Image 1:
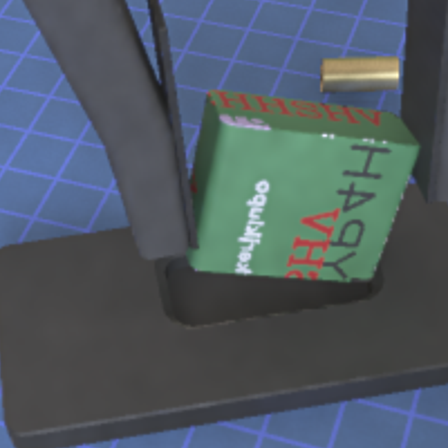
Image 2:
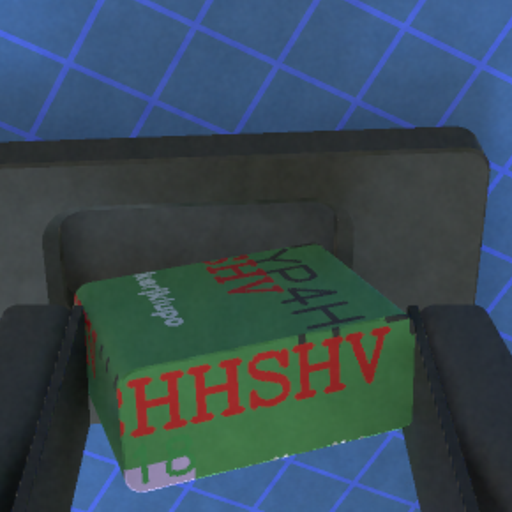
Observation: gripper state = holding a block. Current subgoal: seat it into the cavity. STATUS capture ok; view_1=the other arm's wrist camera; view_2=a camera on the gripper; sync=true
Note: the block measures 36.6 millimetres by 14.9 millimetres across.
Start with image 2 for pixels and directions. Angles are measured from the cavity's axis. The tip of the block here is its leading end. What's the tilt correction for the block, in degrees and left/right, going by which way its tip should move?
15.9° right

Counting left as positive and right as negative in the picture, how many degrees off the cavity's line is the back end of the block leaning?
-15.9°

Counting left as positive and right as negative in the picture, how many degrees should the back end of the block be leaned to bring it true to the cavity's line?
15.9°

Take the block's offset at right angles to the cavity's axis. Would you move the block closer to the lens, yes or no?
Yes

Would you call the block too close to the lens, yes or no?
No

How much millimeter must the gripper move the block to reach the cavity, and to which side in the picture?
0.7 mm to the left

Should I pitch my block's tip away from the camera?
No.

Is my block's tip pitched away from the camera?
Yes.
